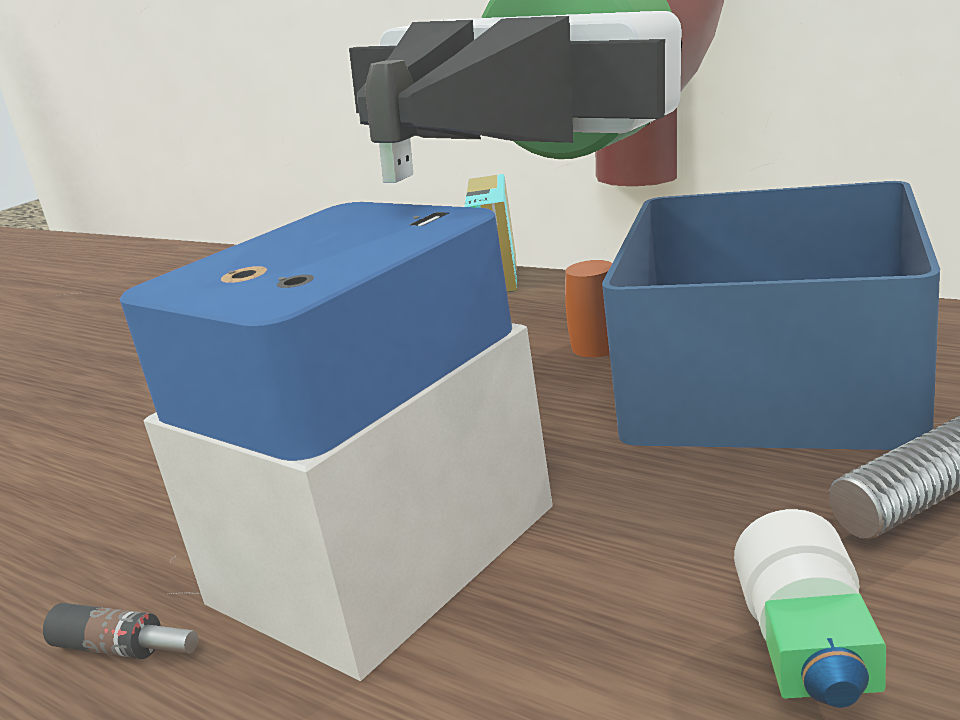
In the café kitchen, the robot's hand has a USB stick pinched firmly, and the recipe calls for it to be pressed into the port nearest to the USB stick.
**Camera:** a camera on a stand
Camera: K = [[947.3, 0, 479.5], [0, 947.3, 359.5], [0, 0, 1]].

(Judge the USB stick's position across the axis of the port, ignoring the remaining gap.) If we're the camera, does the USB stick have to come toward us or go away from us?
toward us

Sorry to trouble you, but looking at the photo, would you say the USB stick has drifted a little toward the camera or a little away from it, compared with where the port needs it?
away

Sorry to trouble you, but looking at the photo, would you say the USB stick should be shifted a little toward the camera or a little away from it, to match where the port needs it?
toward

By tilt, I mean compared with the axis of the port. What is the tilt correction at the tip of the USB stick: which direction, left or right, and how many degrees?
Right, 5°

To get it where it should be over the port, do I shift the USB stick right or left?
right

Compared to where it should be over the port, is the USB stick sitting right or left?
left
